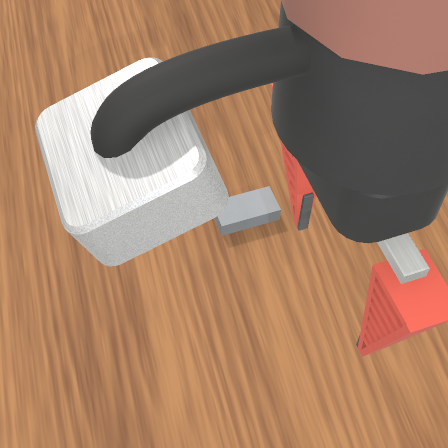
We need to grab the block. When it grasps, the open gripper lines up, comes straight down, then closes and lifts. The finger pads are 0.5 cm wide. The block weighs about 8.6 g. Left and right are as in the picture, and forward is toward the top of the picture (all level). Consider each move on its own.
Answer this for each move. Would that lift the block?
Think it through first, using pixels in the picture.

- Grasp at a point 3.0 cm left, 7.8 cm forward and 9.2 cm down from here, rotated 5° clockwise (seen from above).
Open fingertips: (239, 211) and (266, 293)
Their height above the table: 0.7 cm
Way in: a finger hits the block at (236, 208).
Answer: No

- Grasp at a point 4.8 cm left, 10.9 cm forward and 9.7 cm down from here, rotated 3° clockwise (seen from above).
Open fingertips: (211, 180) and (238, 254)
Their height above the table: 0.2 cm
Way in: clear.
The fingers overlap it by 0.9 cm from their tips.
Width at the pads: 2.0 cm
Once gripped, the pads press on it head-on.
Weight: about 8.6 g
Center of mass: (245, 210), 1.4 cm horizontally from the middle of where it's gripped
The pads can hold that.
Answer: Yes

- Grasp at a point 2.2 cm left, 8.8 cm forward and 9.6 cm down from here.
Open fingertips: (247, 203) and (283, 281)
Their height above the table: 0.4 cm
Way in: a finger hits the block at (244, 198).
Answer: No

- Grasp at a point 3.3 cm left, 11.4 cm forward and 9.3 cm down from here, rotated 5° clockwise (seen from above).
Open fingertips: (234, 170) and (260, 244)
Their height above the table: 0.6 cm
Way in: clear.
The fingers overlap it by 0.5 cm from their tips.
Width at the pads: 2.0 cm
Once gripped, the pads press on it head-on.
Weight: about 8.6 g
Center of mass: (245, 210), 0.1 cm horizontally from the middle of where it's gripped
The pads can hold that.
Answer: Yes

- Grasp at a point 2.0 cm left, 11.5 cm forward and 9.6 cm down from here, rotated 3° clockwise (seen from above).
Open fingertips: (251, 172) and (282, 245)
Their height above the table: 0.3 cm
Way in: clear.
The fingers overlap it by 0.8 cm from their tips.
Width at the pads: 2.0 cm
Once gripped, the pads press on it head-on.
Weight: about 8.6 g
Center of mass: (245, 210), 1.5 cm horizontally from the middle of where it's gripped
The pads can hold that.
Answer: Yes

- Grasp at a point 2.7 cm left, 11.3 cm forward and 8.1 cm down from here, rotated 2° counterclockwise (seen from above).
Open fingertips: (237, 160) and (276, 233)
Their height above the table: 1.9 cm
Way in: clear.
Between the pads: nothing. They close 0.8 cm short of it.
Answer: No
